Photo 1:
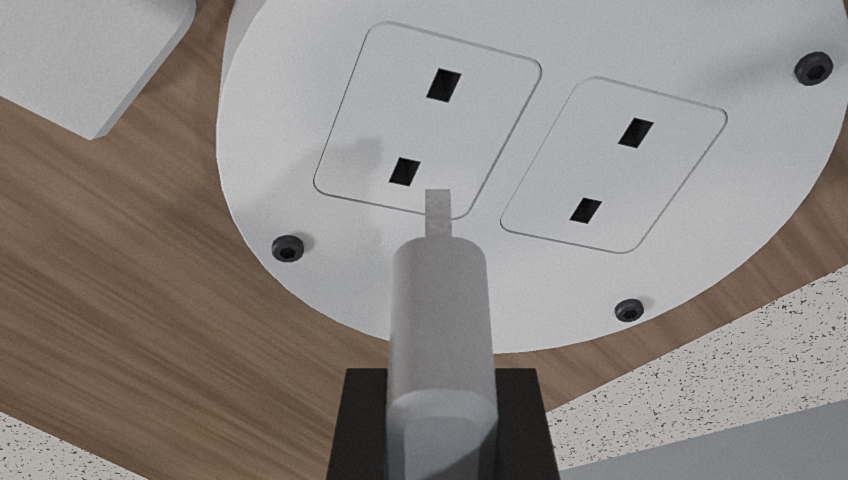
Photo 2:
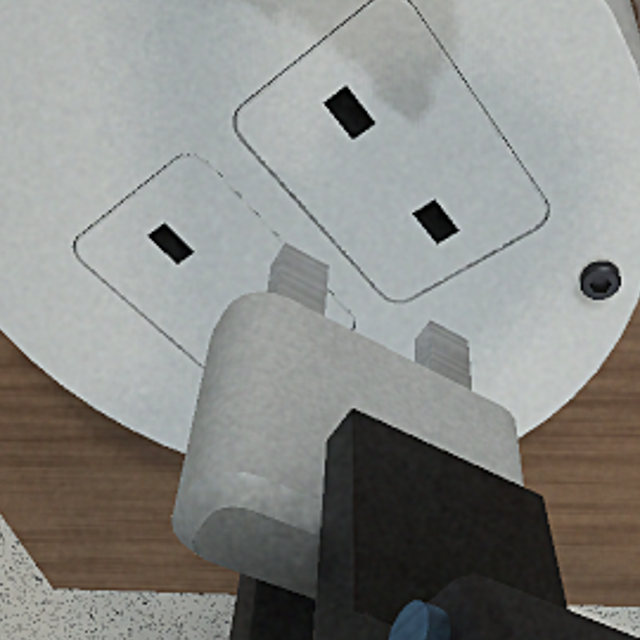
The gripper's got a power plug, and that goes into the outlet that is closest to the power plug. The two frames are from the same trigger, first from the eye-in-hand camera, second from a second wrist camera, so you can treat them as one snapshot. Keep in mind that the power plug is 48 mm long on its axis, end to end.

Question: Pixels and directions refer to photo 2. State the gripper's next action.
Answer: Swing the power plug's back end 6° to the left and 3° away from the viewer, pivoting on its leading end. Twist it 20° clockwise, as seen from its back end. Shift the power plug 0.9 mm to the left and 0.5 mm away from the viewer. Then push it straight in.
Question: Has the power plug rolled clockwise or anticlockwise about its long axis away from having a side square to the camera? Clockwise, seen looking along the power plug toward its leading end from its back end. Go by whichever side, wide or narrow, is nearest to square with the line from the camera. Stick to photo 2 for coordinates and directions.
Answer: Clockwise
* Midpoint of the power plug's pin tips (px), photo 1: (437, 253)
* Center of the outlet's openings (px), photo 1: (423, 130)
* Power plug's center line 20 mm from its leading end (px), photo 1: (438, 342)
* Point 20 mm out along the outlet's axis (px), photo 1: (433, 201)
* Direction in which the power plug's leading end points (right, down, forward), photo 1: [0.00, -0.66, 0.75]
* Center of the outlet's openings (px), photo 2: (394, 170)
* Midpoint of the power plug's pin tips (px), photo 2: (373, 302)
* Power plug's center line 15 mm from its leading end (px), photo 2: (371, 374)
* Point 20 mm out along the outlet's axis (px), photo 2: (379, 244)
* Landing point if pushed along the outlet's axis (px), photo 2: (400, 168)
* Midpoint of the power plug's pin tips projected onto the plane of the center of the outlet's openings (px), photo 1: (419, 128)
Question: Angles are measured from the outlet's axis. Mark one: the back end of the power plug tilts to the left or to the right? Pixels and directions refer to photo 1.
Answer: left
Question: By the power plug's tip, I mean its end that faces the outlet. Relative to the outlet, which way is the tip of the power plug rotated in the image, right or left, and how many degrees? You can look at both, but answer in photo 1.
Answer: Right, 5 degrees
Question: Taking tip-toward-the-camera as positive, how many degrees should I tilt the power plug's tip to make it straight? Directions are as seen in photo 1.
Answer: 5 degrees
